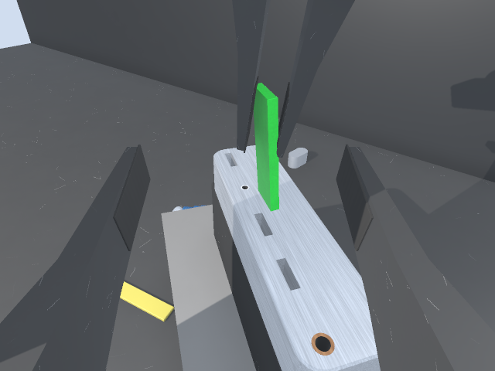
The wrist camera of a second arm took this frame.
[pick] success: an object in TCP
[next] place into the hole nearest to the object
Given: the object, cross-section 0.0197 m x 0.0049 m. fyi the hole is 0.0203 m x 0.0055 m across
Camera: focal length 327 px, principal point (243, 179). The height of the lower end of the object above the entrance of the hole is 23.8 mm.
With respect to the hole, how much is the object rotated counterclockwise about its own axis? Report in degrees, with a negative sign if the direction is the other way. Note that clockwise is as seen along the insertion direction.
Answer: 1
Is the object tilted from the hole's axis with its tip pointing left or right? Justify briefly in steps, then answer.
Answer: Tip at (268, 199)
50 mm back along its center line: (265, 118)
If it were straight, that would be at (274, 117)
The difference has a component of 9.2 px left
At about 2.13 px/mm, that's 9.2 / 2.13 = 4.3 mm
Its top leans asin(4.3 / 50) = 5° that way, so its tip points right
=> Right
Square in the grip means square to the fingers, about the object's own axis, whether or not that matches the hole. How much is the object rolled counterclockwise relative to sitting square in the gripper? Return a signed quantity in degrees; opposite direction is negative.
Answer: 26
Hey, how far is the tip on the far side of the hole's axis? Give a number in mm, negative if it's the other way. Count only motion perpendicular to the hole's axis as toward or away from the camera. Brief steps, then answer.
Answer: Tip at (268, 199), hole at (263, 224)
Gap along the axis ≈ 23.8 mm
Pushed straight in, it lands at (265, 230)
Its miss has a component of 6.0 px to the near side
Scale that way ≈ 1.14 px/mm
Offset = 6.0 / 1.14 = 5.3 mm
=> -5.3
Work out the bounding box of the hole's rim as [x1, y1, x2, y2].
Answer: [253, 212, 273, 236]
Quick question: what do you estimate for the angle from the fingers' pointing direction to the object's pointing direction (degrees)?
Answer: 12°
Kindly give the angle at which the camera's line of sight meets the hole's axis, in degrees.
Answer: 47°
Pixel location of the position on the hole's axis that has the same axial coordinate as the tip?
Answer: (265, 193)
